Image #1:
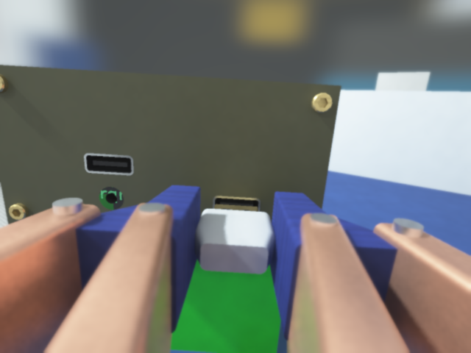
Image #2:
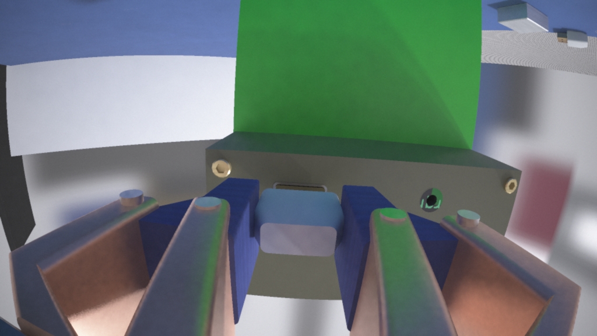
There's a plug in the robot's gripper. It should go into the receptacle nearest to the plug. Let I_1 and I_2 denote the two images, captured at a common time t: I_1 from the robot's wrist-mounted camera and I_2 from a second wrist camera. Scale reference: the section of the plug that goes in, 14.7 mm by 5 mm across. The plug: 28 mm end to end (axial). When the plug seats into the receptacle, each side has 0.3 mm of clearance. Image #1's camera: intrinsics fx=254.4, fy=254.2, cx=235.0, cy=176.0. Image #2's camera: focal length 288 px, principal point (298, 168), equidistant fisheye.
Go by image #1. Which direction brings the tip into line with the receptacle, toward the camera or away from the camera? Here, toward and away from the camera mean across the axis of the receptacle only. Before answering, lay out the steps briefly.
Image #1: tip at (236, 212), receptacle at (236, 206)
Image #2: tip at (299, 194), receptacle at (299, 194)
Let g be the gap along the axis, d the offset away from image #1's camera, and s the offset to the right in image #1
s ≈ -0.1 mm
In image #1 it looks 1.9 mm out along the axis: 0.37 g + 0.93 d = 1.9
In image #2 it looks 0.1 mm out along the axis: 0.34 g - 0.94 d = 0.1
Solving: g = 2.8 mm, d = 0.9 mm
=> toward

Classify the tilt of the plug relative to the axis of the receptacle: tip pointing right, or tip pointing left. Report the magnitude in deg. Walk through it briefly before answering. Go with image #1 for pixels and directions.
Tip at (236, 212)
20 mm back along its center line: (234, 241)
If it were straight, that would be at (234, 241)
The difference has a component of 0.0 px left
At about 3.79 px/mm, that's 0.0 / 3.79 = 0.0 mm
Its back end leans asin(0.0 / 20) = 0° that way
=> 0°
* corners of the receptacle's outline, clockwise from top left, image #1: (215, 197), (258, 200), (257, 214), (214, 212)
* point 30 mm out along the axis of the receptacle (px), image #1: (234, 253)
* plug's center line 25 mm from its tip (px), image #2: (298, 233)
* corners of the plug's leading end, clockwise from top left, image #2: (275, 184), (325, 187), (323, 203), (275, 200)
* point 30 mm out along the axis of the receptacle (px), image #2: (297, 242)
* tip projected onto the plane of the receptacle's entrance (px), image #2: (300, 191)
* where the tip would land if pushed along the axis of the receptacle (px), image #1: (236, 208)

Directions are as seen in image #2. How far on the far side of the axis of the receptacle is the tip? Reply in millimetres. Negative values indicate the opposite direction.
-1.0

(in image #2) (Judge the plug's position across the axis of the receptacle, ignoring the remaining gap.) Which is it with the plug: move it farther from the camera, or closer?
Move it farther from the camera, 1.0 mm.
